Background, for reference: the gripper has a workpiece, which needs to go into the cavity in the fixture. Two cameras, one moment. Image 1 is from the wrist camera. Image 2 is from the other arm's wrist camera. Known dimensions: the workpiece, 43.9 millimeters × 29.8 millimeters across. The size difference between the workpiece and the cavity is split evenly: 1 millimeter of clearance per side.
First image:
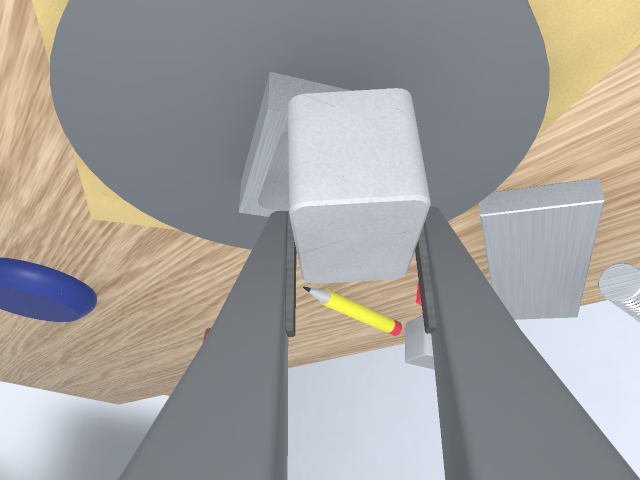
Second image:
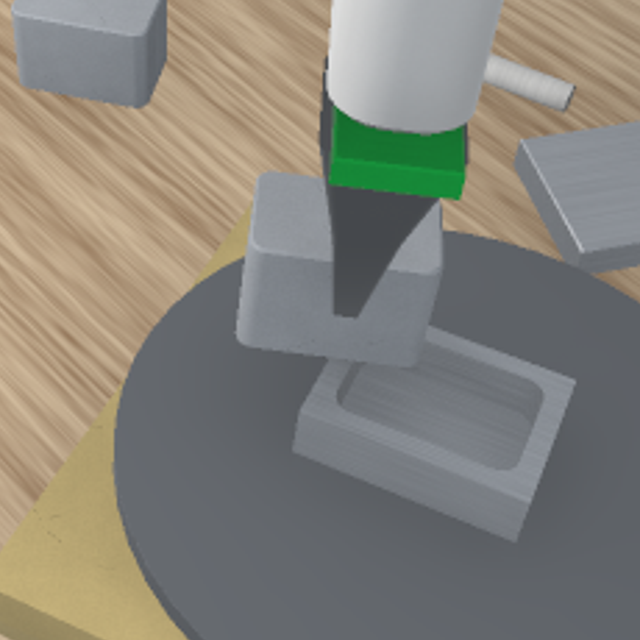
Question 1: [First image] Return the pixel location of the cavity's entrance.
[312, 179]
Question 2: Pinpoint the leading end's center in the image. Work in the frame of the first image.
[348, 149]
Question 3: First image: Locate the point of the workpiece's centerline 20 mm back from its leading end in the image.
[353, 211]
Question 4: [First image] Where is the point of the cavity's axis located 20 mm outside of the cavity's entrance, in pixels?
[313, 230]
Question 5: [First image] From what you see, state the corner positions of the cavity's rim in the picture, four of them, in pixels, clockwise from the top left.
[282, 126], [382, 146], [334, 219], [255, 207]
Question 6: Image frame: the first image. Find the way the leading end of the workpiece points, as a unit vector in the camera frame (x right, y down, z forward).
[-0.04, -0.89, 0.45]
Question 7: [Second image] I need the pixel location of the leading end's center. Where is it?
[328, 316]
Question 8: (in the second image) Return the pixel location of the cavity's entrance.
[440, 395]
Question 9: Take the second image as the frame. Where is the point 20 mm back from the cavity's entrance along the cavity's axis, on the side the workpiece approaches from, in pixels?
[457, 338]
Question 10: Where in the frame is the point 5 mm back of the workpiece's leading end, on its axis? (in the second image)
[331, 301]
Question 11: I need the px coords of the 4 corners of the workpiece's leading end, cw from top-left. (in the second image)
[246, 266], [414, 289], [415, 368], [237, 345]
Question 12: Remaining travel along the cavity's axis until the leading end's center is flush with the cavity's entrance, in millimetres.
11 mm
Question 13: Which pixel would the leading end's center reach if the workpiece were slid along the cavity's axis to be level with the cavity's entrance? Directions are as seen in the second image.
[322, 347]
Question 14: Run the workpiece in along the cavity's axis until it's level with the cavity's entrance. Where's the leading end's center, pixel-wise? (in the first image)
[346, 118]
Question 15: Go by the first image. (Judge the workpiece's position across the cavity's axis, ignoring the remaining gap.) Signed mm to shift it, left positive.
11 mm
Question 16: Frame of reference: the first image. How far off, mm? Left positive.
-11 mm
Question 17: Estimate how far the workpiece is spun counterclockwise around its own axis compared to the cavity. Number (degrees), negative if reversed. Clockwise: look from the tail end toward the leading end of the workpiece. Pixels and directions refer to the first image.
19
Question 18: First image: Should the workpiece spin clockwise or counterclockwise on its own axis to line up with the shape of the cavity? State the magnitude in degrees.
19° clockwise
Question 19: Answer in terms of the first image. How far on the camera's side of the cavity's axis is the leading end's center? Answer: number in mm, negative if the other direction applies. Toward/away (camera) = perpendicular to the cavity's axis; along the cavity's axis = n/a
29
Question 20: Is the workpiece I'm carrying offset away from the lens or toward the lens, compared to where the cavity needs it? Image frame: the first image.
It's offset toward the lens.
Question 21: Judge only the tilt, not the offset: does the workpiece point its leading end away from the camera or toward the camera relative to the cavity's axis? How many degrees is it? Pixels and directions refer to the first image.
1° toward
